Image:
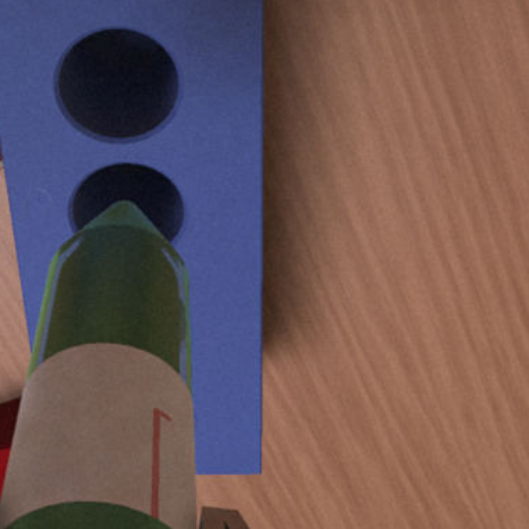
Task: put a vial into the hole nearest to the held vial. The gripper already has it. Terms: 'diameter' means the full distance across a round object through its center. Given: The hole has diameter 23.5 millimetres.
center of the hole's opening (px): x=118, y=86
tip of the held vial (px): x=124, y=214
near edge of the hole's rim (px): x=124, y=30
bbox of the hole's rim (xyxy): [58, 30, 178, 140]
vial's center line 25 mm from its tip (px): x=115, y=318
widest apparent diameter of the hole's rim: 121 px
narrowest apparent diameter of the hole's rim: 109 px
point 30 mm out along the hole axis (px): x=108, y=163
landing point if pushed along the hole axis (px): x=133, y=107
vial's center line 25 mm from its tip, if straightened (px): x=115, y=318
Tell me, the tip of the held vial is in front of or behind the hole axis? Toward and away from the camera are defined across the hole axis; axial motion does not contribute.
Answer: behind
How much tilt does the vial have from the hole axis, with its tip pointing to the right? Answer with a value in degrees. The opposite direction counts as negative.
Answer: 0
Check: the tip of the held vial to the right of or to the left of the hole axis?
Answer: right
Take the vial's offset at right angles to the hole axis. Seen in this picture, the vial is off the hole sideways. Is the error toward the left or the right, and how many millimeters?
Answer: Toward the right, 3 mm
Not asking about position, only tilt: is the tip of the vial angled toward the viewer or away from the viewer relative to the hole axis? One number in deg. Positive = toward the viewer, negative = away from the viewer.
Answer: 0
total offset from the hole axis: 0.005 m
